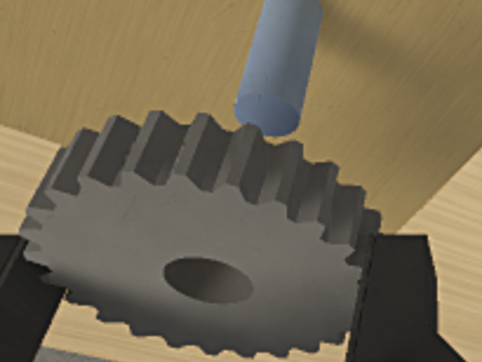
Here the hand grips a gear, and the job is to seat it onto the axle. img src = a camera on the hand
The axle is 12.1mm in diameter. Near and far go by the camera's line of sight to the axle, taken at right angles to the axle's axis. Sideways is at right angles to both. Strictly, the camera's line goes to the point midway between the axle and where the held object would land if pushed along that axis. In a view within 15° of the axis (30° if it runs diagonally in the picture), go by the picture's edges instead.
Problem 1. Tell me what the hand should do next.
Swing the gear's back end 3° to the right, pivoting on its leading end. Shift the gear 1.7 mm to the right and 3.9 mm away from the viewer. Then guide it straight on.
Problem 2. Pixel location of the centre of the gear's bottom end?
[228, 224]
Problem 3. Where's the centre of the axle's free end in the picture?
[266, 115]
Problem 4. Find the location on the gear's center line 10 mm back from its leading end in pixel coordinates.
[211, 274]
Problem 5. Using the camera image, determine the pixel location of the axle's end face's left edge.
[233, 106]
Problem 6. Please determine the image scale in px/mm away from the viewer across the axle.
3.4
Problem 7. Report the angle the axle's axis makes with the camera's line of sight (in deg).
49
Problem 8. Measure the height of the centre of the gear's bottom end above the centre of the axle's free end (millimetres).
28.5
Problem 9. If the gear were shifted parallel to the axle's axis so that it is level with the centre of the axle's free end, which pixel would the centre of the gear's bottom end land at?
[261, 99]
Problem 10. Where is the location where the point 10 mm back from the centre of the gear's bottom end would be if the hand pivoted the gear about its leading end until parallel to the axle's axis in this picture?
[214, 275]
